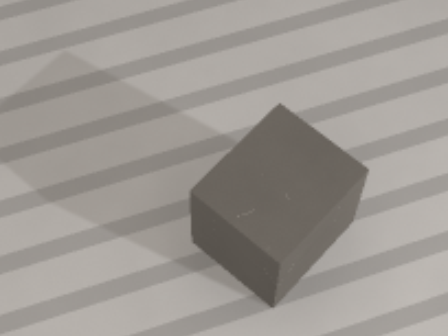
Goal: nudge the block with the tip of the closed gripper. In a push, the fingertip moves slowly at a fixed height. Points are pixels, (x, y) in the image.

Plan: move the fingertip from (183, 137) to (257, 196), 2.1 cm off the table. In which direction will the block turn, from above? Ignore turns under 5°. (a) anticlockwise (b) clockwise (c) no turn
c
